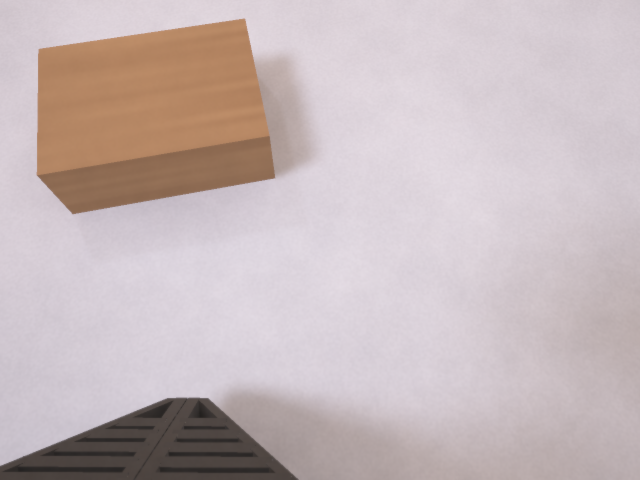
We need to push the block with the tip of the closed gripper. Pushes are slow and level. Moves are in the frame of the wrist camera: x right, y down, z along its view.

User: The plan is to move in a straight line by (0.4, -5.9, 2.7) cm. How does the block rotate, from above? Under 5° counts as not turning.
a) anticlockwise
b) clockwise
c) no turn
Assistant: a

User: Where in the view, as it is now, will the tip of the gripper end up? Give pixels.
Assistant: (234, 121)

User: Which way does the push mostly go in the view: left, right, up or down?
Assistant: up

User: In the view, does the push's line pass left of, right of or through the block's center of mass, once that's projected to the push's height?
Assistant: Right of it

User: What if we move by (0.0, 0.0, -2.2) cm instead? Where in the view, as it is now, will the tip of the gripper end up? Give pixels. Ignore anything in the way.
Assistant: (149, 470)
